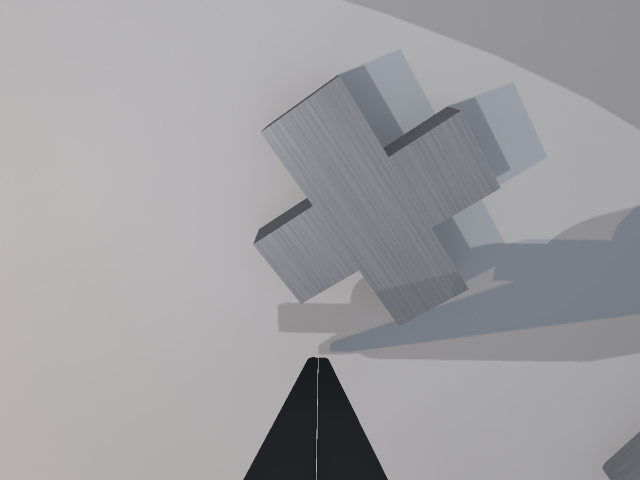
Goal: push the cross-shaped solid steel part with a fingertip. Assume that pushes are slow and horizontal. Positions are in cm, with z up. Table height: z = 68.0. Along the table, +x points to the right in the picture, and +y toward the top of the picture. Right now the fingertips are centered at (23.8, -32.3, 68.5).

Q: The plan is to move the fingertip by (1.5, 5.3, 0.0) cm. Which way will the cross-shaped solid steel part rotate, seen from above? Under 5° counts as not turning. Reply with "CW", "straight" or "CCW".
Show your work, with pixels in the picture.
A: The push goes from (318, 361) to (365, 228).
In the picture, it goes mostly up.
The center of mass is at (370, 210).
The push's line passes through the center of mass.
Pushing up, through the center of mass, slides it with almost no turn.
Answer: straight

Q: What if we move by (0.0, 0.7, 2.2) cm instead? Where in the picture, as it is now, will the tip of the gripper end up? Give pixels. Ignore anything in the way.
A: (317, 392)

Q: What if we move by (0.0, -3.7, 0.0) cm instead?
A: (318, 434)

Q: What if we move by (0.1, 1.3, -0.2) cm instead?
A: (321, 327)
